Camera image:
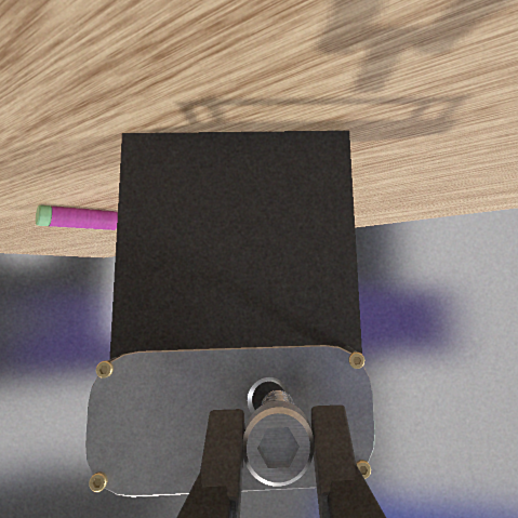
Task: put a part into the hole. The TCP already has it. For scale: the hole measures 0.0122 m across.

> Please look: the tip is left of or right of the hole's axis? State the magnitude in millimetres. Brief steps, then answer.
Tip at [277, 408], hole at [268, 400]
Gap along the axis ≈ 6.7 mm
Pushed straight in, it lands at [277, 403]
Its miss has a component of 8.7 px right
Scale that way ≈ 2.82 px/mm
Offset = 8.7 / 2.82 = 3.1 mm
=> Right, 3.1 mm
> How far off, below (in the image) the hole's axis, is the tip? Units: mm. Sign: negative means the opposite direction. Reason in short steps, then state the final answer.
Tip at [277, 408], hole at [268, 400]
Gap along the axis ≈ 6.7 mm
Pushed straight in, it lands at [277, 403]
Its miss has a component of 3.2 px down in the image
Scale that way ≈ 3.02 px/mm
Offset = 3.2 / 3.02 = 1.1 mm
=> 1.1
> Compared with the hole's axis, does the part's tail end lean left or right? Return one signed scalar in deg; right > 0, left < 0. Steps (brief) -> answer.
Tip at [277, 408]
30 mm back along its center line: [278, 436]
If it were straight, that would be at [278, 436]
The difference has a component of 0.0 px left
At about 3.65 px/mm, that's 0.0 / 3.65 = 0.0 mm
Its tail end leans asin(0.0 / 30) = 0° that way
=> 0
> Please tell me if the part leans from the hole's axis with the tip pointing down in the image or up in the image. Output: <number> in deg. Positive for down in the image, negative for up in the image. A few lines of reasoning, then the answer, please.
Tip at [277, 408]
30 mm back along its center line: [278, 436]
If it were straight, that would be at [278, 436]
The difference has a component of 0.0 px down in the image
At about 3.98 px/mm, that's 0.0 / 3.98 = 0.0 mm
Its tail end leans asin(0.0 / 30) = 0° that way
=> 0
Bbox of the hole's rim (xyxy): [251, 381, 285, 418]
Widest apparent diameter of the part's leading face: 36 px
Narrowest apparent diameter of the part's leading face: 34 px
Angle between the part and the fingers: 33°
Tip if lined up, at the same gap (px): [268, 404]
